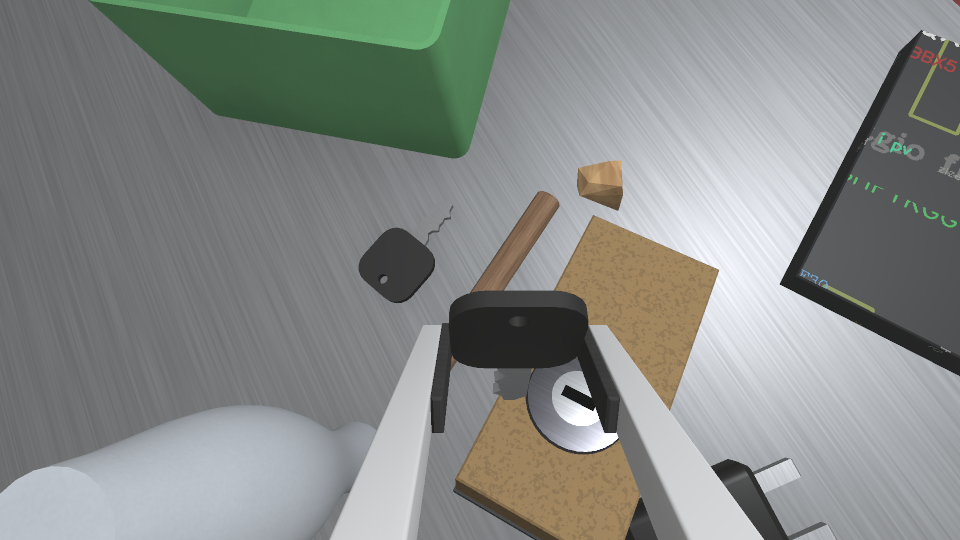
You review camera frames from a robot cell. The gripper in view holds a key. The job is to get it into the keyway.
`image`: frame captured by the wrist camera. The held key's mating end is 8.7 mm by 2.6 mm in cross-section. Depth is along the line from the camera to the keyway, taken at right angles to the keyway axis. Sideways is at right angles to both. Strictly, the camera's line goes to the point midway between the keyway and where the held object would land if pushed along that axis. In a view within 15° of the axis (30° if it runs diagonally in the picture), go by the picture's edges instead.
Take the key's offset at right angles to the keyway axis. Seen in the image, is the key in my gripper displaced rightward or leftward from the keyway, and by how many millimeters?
Leftward, 16 mm
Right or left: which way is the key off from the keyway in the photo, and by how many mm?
Left, 16 mm
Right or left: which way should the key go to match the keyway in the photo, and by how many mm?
Right, 16 mm
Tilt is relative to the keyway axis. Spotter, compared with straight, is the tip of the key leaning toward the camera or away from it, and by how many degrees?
Toward the camera, 4°
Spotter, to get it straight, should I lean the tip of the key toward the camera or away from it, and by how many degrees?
Away from the camera, 4°
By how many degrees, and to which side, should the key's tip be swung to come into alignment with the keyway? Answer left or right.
4 degrees, left
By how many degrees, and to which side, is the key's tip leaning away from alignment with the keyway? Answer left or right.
4 degrees, right
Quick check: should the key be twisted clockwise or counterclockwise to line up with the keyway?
clockwise
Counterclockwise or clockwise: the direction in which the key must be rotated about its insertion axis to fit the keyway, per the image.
clockwise
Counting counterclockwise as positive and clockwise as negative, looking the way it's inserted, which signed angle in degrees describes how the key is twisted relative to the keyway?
28°
